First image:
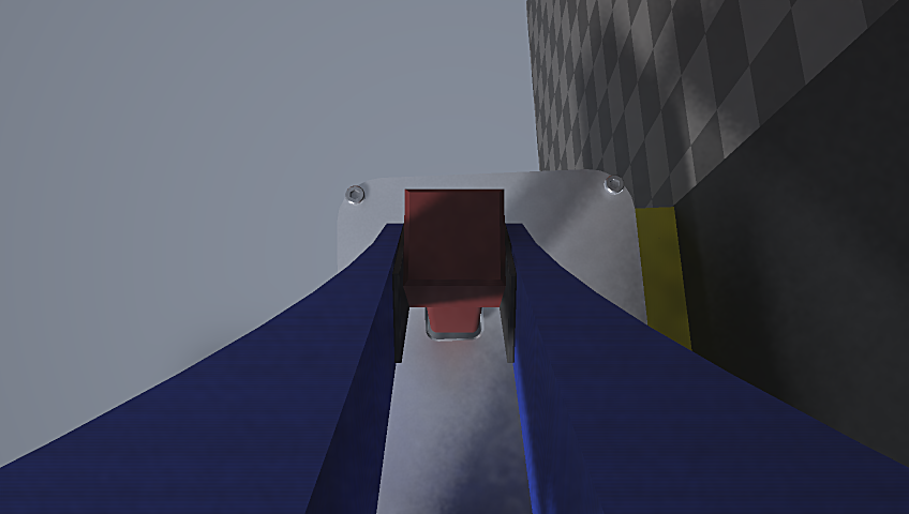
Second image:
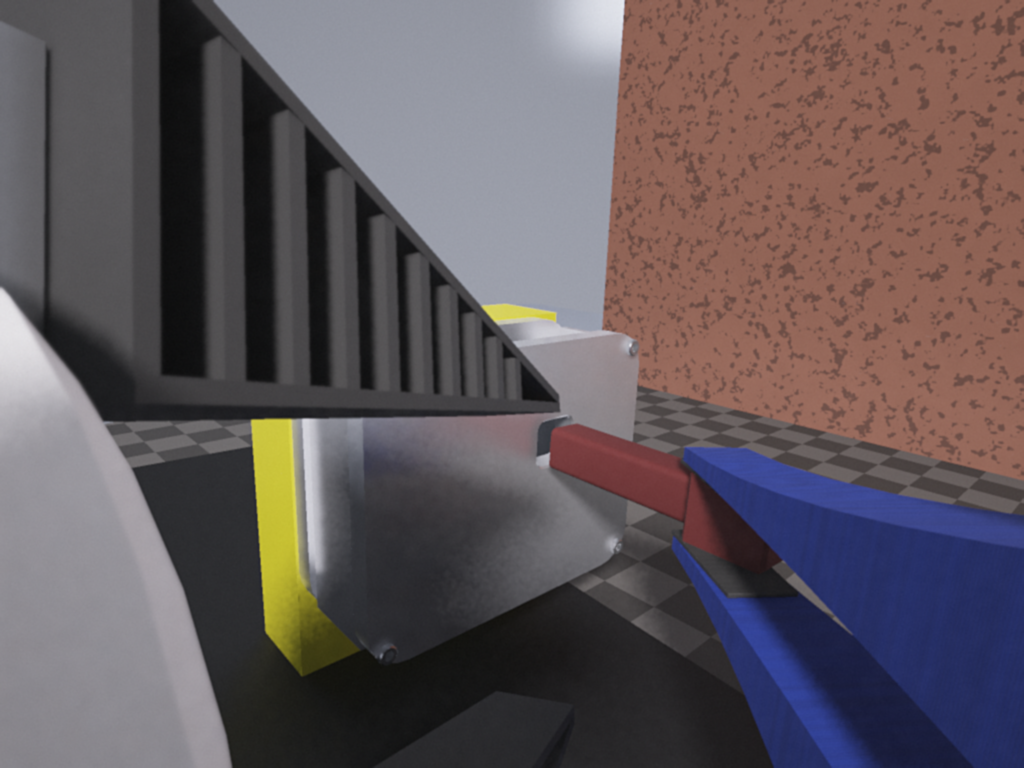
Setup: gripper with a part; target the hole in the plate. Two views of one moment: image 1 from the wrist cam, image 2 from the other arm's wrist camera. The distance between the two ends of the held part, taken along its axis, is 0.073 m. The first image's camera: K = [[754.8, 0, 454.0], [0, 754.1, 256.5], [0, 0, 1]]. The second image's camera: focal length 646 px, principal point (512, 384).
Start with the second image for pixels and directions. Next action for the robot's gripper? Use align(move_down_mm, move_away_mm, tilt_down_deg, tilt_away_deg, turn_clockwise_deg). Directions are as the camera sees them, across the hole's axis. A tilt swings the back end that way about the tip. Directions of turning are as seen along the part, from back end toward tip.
align(-0.1, 0.0, 0, 0, -3)
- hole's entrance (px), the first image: (454, 311)
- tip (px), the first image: (454, 308)
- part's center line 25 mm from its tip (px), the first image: (454, 290)
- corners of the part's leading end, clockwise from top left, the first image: (430, 285), (478, 285), (478, 332), (430, 332)
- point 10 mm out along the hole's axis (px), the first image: (454, 304)
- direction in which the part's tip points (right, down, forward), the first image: [0.00, 0.25, 0.97]
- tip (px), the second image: (564, 445)
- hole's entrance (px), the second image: (555, 441)
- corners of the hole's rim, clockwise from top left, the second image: (539, 423), (572, 415), (570, 458), (537, 469)
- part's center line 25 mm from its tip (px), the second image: (626, 468)
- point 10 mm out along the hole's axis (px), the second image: (578, 450)
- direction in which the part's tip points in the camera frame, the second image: [-0.67, -0.20, 0.72]
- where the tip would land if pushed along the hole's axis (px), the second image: (555, 441)
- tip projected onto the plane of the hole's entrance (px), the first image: (454, 311)
